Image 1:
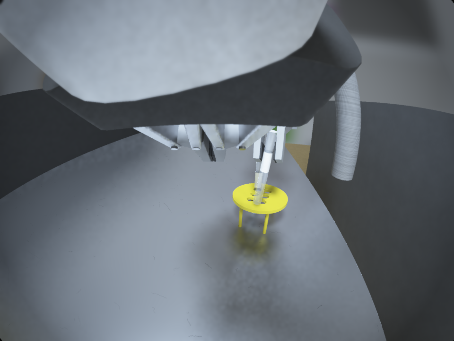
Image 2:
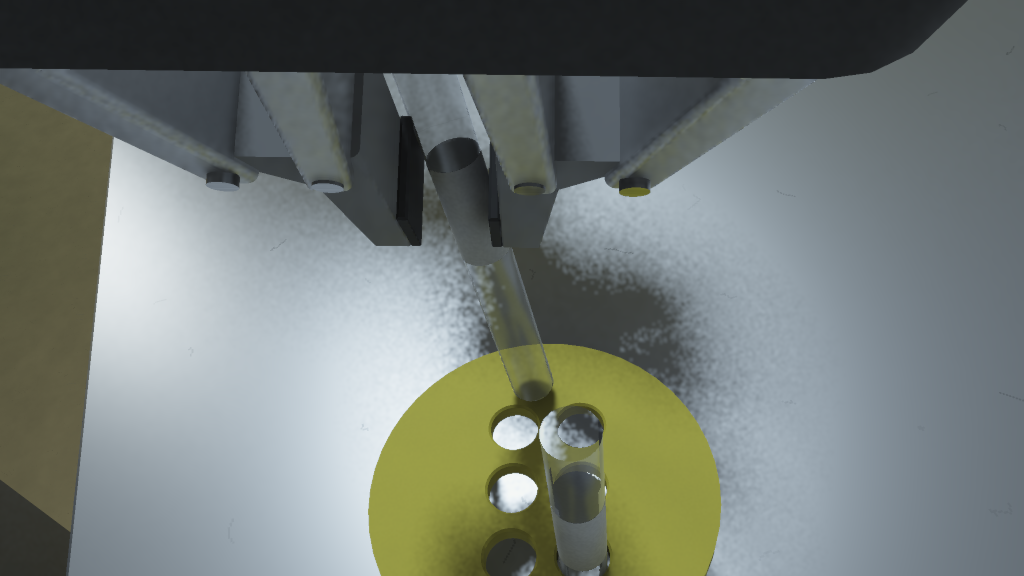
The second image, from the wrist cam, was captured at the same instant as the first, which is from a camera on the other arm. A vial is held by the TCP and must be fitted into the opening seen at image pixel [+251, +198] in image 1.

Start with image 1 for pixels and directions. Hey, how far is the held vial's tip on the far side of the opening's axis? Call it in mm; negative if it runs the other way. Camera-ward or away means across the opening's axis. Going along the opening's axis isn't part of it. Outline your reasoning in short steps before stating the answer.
Image 1: lower end at [256, 202], opening at [251, 198]
Image 2: lower end at [533, 385], opening at [579, 425]
Let g be the gap along the axis, d the offset away from image 1's camera, and s the offset to the right in image 1
s ≈ 8.9 mm
In image 1 it looks -4.7 mm out along the axis: 0.86 g + 0.51 d - 0.01 s = -4.7
In image 2 it looks 11.3 mm out along the axis: 0.5 g - 0.85 d - 0.17 s = 11.3
Solving: g = 2.7 mm, d = -13.5 mm
Answer: -13.5

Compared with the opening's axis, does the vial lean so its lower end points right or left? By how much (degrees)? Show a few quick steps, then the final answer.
Lower end at [256, 202]
50 mm back along its center line: [264, 171]
If it were straight, that would be at [260, 169]
The difference has a component of 4.0 px right
At about 0.78 px/mm, that's 4.0 / 0.78 = 5.1 mm
Its tail end leans asin(5.1 / 50) = 6° that way, so its lower end points left
Answer: left, 6°

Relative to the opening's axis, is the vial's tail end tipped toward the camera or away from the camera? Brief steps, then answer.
If it were straight, the vial would be seen about 58° from end-on
It's seen about 53° from end-on
Its tail end leans 58 - 53 = 5° toward the camera, so its lower end points away from the camera
Answer: toward

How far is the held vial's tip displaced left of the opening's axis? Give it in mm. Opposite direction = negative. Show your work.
Lower end at [256, 202], opening at [251, 198]
Gap along the axis ≈ 2.7 mm
Pushed straight in, it lands at [256, 204]
Its miss has a component of 6.1 px right
Scale that way ≈ 0.68 px/mm
Offset = 6.1 / 0.68 = 9.0 mm
Answer: -9.0
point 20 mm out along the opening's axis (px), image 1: [252, 187]
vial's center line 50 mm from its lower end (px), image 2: [487, 253]
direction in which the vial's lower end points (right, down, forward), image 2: [0.22, 0.68, 0.70]
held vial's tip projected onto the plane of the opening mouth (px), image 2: [534, 391]
